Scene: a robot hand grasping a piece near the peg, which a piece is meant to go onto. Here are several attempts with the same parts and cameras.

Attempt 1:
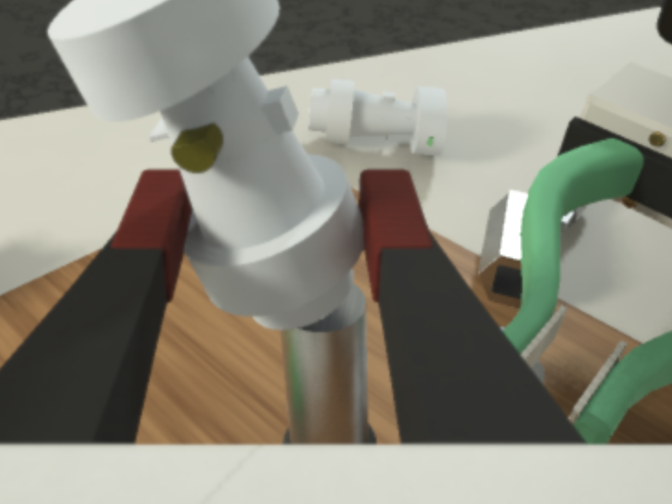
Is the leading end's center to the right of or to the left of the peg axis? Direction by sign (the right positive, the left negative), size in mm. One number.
-4
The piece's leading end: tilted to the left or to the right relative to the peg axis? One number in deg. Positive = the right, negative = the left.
16.9
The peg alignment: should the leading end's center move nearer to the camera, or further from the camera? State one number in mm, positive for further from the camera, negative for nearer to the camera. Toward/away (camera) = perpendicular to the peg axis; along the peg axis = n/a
1

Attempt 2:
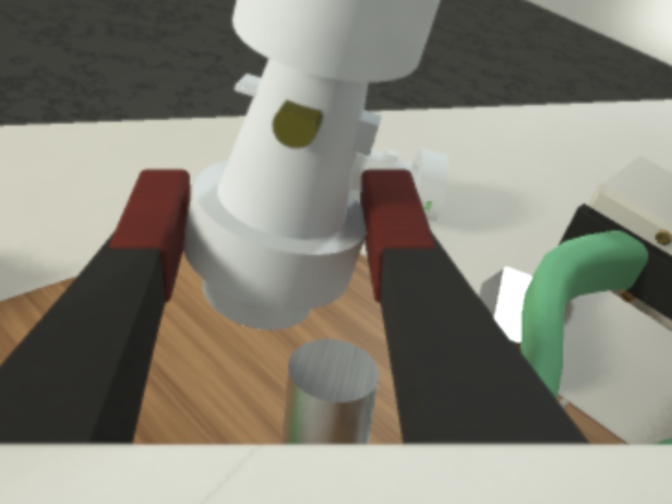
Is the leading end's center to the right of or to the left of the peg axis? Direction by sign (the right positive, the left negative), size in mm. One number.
-16
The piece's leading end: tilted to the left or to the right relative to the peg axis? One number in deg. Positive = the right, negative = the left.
-9.9
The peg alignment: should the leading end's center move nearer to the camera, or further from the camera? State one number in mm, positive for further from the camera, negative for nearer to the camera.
-6

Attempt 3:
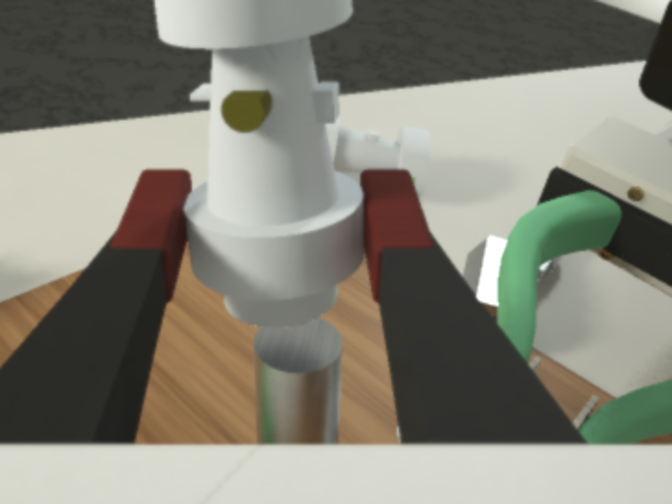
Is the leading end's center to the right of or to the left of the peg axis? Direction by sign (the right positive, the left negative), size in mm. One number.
-3
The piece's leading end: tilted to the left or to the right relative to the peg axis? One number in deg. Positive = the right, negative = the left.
3.6
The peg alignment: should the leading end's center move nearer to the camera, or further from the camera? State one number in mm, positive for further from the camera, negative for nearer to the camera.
0

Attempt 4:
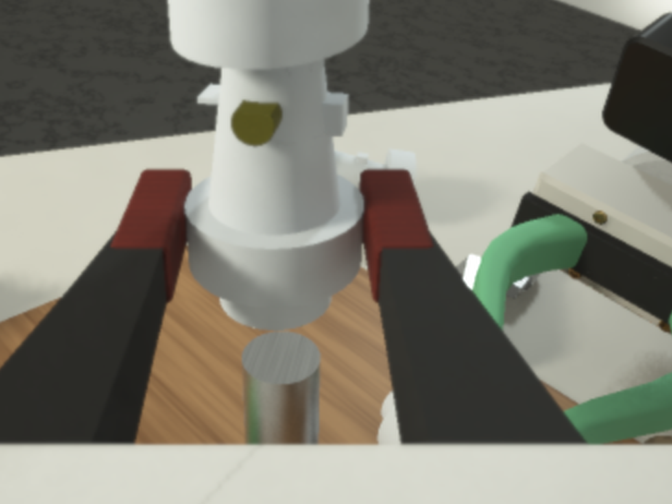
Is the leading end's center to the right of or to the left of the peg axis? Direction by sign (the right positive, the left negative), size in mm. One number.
-1
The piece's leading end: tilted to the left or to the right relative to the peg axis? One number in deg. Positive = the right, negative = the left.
0.0
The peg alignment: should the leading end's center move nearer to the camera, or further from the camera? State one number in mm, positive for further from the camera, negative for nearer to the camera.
12

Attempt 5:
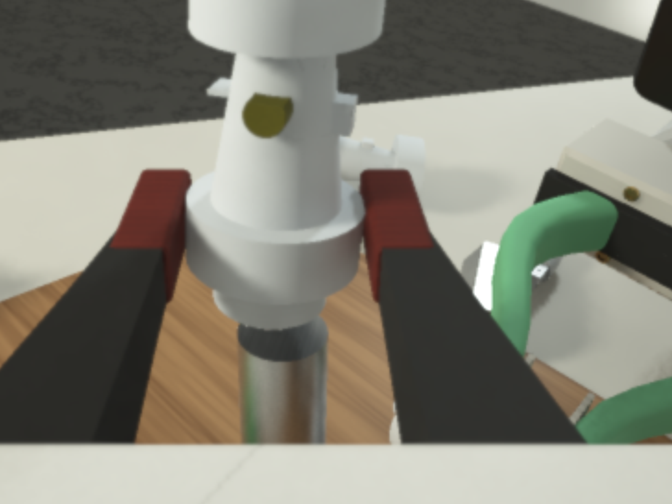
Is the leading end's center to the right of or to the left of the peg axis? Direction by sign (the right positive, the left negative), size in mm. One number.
-2
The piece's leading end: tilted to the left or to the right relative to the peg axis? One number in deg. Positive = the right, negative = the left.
-4.0
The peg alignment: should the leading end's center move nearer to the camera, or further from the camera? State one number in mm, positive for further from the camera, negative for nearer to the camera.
-4

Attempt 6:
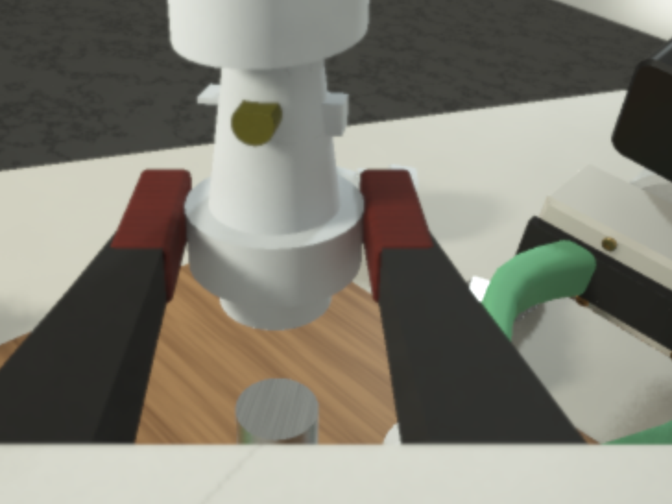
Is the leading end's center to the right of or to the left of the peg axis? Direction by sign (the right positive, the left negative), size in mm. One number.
0
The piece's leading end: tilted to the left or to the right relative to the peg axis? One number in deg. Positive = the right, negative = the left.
0.0
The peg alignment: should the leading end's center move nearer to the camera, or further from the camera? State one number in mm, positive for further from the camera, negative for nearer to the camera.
0
